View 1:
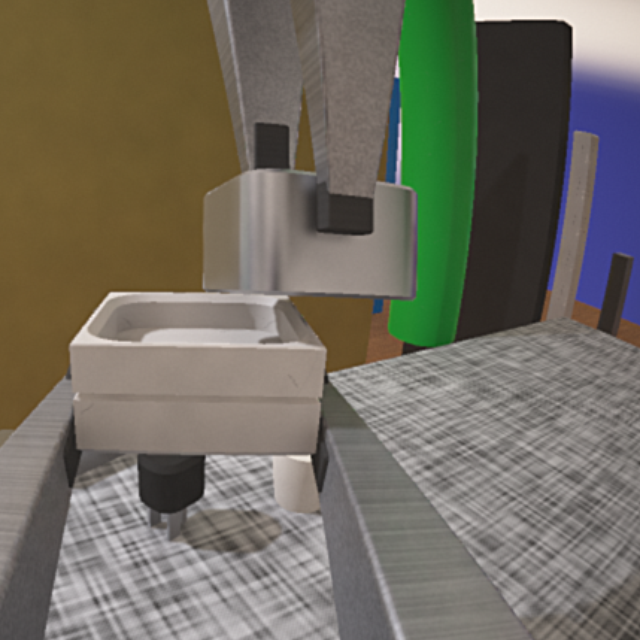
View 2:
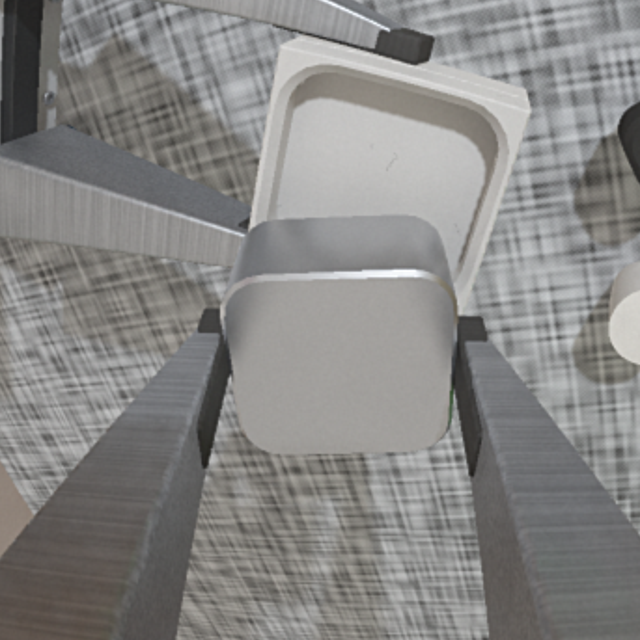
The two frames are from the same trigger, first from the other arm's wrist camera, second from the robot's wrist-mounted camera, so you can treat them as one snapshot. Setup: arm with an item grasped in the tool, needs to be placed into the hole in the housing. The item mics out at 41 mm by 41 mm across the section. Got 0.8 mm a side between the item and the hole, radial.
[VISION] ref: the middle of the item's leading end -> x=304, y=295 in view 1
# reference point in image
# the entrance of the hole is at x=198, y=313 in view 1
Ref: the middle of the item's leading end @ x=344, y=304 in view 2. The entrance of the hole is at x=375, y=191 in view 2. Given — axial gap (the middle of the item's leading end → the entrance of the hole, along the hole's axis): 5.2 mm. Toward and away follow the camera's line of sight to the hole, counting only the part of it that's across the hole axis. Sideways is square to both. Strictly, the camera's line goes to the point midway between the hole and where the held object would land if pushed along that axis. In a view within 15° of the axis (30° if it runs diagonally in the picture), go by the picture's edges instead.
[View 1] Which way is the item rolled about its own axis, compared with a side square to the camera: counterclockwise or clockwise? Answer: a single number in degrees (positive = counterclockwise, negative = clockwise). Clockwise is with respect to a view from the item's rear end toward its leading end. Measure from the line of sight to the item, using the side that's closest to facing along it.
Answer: +25

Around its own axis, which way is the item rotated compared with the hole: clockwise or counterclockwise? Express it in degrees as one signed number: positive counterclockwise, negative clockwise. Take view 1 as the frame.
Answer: +14
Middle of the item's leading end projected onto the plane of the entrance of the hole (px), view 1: x=303, y=316
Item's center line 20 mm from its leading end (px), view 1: x=305, y=208
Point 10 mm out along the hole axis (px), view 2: x=366, y=209

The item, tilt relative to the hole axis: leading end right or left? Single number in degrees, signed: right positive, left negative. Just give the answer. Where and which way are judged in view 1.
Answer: +1

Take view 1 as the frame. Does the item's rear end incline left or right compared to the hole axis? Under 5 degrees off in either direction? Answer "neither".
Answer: neither

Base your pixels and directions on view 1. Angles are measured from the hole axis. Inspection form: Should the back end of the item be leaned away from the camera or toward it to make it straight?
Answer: The back end should be leaned 11° toward the camera.

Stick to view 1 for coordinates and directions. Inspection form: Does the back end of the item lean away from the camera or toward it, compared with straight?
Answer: The back end leans 11° away from the camera.
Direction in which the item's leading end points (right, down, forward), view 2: [0.01, -0.57, 0.82]
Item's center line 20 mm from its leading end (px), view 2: x=342, y=361

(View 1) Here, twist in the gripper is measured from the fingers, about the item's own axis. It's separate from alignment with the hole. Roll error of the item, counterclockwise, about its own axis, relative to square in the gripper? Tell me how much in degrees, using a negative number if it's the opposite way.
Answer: +4
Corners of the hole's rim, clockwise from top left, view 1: x=119, y=294, x=278, y=297, x=307, y=342, x=88, y=338
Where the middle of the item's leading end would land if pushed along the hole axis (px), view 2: x=348, y=293

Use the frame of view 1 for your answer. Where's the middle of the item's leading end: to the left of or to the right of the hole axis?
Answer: Right

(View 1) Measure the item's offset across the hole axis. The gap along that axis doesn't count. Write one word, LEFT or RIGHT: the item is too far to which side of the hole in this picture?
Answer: RIGHT
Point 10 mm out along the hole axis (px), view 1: x=199, y=270
